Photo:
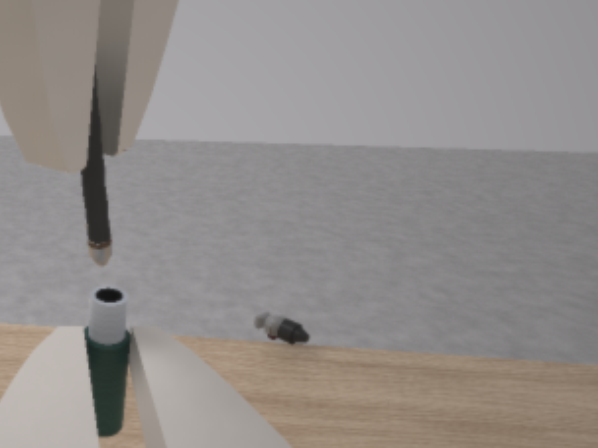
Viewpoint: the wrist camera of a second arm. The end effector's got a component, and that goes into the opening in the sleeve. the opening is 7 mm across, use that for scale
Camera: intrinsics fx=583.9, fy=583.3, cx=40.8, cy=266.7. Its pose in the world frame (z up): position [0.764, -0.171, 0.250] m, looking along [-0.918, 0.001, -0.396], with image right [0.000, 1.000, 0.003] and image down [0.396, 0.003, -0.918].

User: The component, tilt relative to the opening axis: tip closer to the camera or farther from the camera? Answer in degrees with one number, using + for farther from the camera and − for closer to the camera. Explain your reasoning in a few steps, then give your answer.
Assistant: If it were straight, the component would be seen about 62° from end-on
It's seen about 52° from end-on
Its back end leans 62 - 52 = 10° closer to the camera, so its tip points farther from the camera
So: 10

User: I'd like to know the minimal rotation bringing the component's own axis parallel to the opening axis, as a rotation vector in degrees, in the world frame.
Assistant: [-8, -9, 1]

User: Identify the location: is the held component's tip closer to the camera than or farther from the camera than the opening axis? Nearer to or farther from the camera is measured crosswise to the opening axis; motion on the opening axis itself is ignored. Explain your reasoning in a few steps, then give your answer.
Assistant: Tip at (101, 263), opening at (109, 295)
Gap along the axis ≈ 2.9 mm
Pushed straight in, it lands at (101, 272)
Its miss has a component of 22.2 px farther from the camera
Scale that way ≈ 1.92 px/mm
Offset = 22.2 / 1.92 = 11.6 mm
So: Farther

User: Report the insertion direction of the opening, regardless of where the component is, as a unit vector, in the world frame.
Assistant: [-0.09, 0.00, -1.00]

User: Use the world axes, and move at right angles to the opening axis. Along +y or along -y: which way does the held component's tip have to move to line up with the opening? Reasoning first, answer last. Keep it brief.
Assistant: Move right ≈ 2.3 mm, along [0.13, 0.99, -0.01]
Move farther from the camera ≈ -11.6 mm, along [-0.99, 0.13, 0.09]
y: 2.3 × 0.99 + -11.6 × 0.13 = 0.8 mm
So: +y

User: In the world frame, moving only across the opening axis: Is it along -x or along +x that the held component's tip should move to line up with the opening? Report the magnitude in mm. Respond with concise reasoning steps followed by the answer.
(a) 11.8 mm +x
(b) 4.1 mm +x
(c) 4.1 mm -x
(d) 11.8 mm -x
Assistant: Move right ≈ 2.3 mm, along [0.13, 0.99, -0.01]
Move farther from the camera ≈ -11.6 mm, along [-0.99, 0.13, 0.09]
x: 2.3 × 0.13 + -11.6 × -0.99 = 11.8 mm
So: a

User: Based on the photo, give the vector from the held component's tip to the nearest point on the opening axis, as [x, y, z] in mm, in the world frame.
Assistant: [11.7, 0.9, -1.1]

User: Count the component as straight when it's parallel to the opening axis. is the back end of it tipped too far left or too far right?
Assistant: left
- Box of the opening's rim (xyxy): [95, 288, 123, 302]
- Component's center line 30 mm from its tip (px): (91, 162)
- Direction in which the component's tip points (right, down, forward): [0.15, 0.78, 0.61]
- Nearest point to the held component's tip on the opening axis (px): (109, 285)
